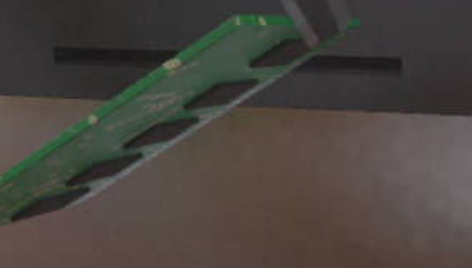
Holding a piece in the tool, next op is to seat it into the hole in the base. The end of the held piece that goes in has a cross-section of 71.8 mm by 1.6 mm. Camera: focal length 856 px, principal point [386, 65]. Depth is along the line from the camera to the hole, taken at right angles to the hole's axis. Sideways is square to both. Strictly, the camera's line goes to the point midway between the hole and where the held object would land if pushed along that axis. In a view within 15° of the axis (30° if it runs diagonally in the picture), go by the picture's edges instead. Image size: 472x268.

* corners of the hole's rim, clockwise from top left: [52, 46], [401, 57], [401, 77], [54, 64]
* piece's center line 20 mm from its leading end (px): [146, 128]
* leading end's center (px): [209, 117]

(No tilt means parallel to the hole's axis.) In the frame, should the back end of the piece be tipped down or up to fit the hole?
down
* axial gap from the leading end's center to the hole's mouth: 10 mm

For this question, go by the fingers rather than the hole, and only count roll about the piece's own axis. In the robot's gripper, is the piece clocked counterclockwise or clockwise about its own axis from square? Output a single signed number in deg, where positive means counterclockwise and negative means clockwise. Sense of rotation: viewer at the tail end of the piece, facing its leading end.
3
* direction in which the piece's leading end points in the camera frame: [0.34, -0.04, 0.94]
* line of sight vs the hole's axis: 25°

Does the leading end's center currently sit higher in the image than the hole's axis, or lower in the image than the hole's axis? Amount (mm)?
8 mm lower

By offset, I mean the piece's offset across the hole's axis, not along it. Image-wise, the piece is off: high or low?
Low
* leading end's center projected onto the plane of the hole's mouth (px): [228, 105]

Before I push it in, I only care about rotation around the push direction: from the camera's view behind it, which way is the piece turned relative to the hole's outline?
Counterclockwise

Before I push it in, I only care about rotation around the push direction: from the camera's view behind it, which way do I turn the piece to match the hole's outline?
Clockwise
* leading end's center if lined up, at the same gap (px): [201, 71]

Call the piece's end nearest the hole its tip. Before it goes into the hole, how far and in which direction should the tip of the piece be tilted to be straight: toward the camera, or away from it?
3° away from the camera

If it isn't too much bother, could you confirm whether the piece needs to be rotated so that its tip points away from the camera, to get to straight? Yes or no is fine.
Yes
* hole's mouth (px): [220, 61]
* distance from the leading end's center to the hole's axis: 9 mm
